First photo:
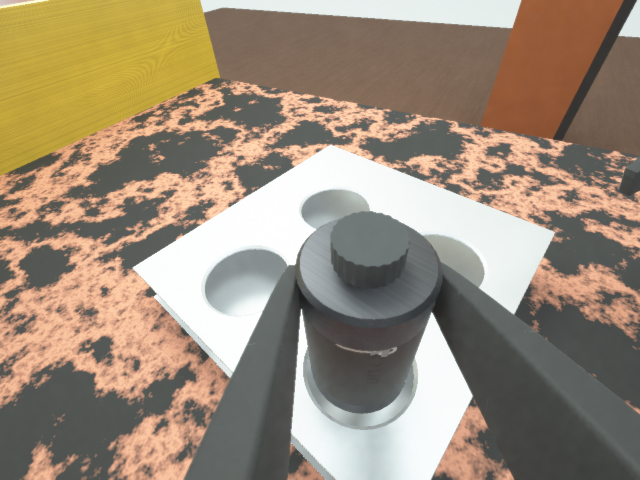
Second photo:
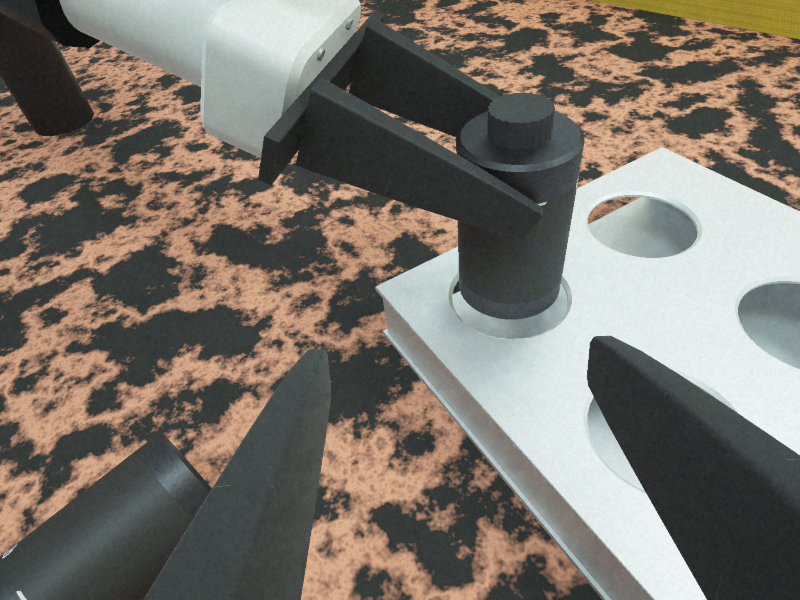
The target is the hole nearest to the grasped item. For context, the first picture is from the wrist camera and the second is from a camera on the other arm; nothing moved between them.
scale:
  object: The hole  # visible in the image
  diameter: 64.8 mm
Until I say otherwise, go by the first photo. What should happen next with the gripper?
It's lined up and straight, so slide it straight in.
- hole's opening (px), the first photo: (359, 365)
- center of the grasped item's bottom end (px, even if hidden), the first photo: (358, 363)
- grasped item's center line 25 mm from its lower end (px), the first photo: (360, 343)
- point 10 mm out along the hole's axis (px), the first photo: (360, 358)
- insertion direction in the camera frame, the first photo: [0.04, 0.70, 0.71]
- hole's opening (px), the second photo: (509, 293)
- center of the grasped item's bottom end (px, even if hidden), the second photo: (508, 285)
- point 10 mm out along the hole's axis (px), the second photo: (510, 280)
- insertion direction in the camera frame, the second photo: [0.10, 0.69, 0.72]
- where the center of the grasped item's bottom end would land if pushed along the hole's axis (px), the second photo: (507, 292)
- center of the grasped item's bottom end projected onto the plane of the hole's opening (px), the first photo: (358, 366)
